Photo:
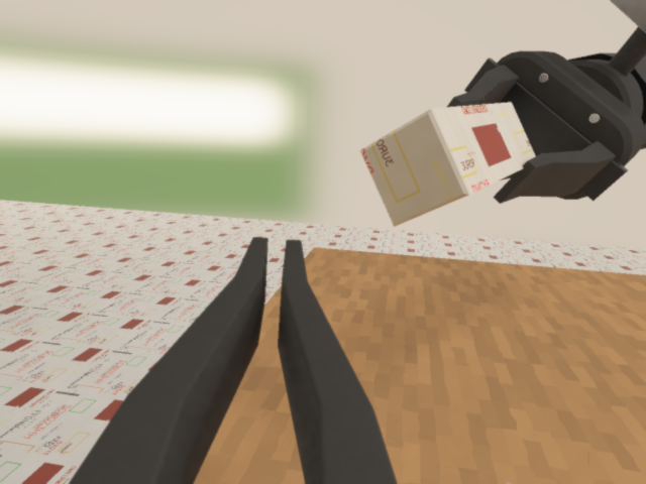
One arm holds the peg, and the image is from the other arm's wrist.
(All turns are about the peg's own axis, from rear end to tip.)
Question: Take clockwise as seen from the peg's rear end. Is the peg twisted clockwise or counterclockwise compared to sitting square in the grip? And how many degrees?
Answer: 24° counterclockwise
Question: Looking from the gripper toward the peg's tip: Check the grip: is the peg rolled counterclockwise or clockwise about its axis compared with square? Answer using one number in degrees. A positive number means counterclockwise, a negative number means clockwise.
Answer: 24
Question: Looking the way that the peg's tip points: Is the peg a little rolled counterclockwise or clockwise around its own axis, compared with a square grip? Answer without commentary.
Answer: counterclockwise
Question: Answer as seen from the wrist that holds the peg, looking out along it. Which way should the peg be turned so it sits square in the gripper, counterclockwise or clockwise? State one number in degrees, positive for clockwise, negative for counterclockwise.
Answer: 24
